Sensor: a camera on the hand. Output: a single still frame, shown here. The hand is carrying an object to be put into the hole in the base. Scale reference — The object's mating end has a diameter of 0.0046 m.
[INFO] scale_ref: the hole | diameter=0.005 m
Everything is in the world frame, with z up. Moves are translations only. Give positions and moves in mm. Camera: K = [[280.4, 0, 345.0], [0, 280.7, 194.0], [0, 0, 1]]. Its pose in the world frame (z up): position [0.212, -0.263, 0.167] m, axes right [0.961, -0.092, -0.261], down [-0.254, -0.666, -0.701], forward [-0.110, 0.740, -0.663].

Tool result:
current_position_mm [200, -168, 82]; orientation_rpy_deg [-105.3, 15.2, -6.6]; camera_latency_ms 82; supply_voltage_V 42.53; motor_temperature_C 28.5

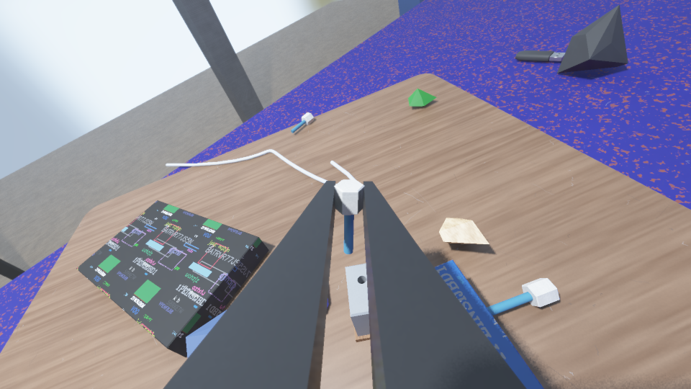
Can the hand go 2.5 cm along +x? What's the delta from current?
[25, 0, 0]
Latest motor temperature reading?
28.5 C
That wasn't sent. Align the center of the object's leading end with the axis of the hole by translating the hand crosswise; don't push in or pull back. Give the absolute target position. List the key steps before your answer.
Now at [200, -168, 82]
Move by [3, 0, 0]
x: 200 + 3 = 203
y: -168 + 0 = -168
z: 82 + 0 = 82
Answer: [203, -168, 82]
